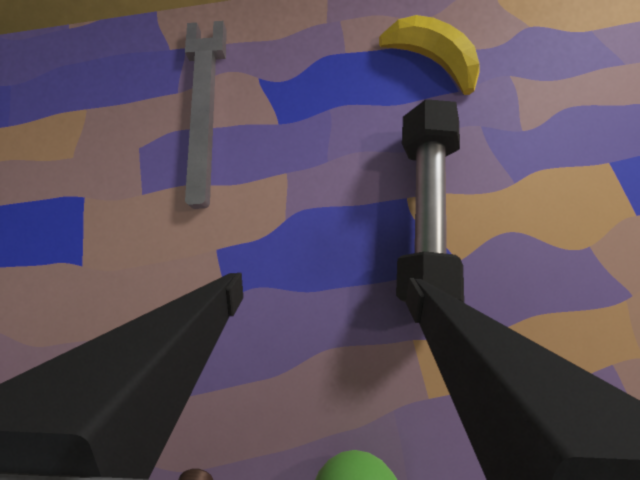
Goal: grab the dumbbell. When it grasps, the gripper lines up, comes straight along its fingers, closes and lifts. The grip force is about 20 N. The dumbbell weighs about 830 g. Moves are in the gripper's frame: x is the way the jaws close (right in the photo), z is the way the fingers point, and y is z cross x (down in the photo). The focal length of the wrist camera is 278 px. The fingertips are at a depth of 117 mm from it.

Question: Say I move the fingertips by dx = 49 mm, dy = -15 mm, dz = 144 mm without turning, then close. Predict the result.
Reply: A finger hits the dumbbell on the way in.

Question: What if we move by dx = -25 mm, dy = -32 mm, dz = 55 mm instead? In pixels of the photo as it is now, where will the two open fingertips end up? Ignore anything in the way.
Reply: (223, 187) and (343, 190)

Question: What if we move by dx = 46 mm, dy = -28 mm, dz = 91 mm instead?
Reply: (344, 188) and (444, 191)
